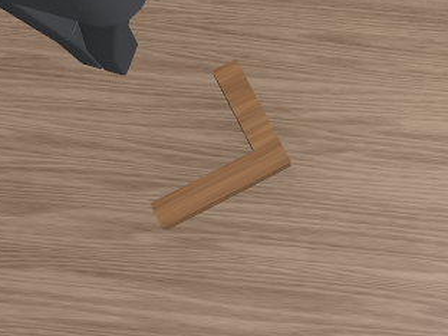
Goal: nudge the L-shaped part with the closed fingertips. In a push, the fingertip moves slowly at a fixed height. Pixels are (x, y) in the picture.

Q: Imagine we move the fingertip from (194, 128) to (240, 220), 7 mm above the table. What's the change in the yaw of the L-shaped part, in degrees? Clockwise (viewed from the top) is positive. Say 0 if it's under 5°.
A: -26

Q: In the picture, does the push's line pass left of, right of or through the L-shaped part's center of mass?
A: Left of it

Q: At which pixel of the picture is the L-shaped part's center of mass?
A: (232, 152)

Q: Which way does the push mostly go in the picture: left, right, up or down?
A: down
